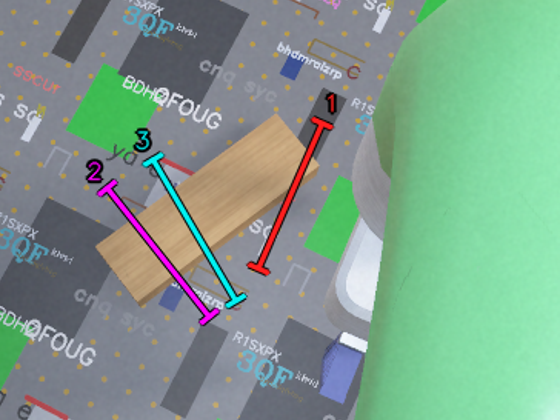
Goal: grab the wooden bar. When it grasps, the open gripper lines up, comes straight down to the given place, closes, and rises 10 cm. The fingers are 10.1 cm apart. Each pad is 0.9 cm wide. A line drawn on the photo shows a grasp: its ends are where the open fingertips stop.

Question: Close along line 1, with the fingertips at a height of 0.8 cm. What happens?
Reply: It slips out as the fingers close.
